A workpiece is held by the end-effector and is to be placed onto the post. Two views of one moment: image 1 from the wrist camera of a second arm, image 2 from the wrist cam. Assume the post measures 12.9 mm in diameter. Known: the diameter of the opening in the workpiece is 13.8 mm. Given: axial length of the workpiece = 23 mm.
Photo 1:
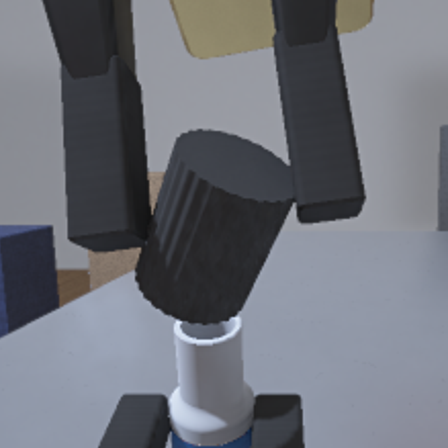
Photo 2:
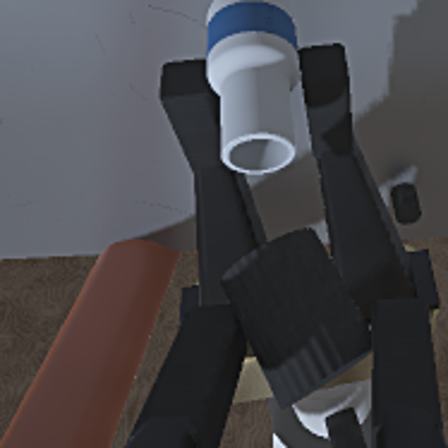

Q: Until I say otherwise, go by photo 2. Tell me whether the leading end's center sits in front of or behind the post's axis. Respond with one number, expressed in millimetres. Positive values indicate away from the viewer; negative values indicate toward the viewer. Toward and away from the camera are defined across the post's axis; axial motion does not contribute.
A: 10.8
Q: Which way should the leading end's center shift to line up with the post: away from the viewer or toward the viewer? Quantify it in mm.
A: 10.8 mm toward
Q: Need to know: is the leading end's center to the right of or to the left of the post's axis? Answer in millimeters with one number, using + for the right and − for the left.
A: 0.7
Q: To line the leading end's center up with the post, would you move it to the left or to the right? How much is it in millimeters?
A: 0.7 mm left
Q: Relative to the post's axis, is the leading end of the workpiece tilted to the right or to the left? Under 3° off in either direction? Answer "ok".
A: Left
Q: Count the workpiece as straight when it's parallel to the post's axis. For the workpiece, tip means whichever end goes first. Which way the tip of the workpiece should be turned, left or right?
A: It should be turned to the right.
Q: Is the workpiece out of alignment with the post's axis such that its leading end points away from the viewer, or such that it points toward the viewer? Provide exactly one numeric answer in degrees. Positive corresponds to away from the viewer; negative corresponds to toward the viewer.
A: -8
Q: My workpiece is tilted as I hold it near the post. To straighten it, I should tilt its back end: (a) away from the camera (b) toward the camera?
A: b
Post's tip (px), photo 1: [208, 324]
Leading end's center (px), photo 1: [191, 282]
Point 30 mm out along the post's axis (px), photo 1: [200, 172]
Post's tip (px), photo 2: [259, 155]
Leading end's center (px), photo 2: [269, 257]
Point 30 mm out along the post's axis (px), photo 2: [269, 325]
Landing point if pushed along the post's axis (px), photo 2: [264, 185]
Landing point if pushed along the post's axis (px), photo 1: [196, 357]
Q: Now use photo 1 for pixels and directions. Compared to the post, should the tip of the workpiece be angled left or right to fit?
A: Right.
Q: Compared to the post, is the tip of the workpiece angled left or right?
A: Left.
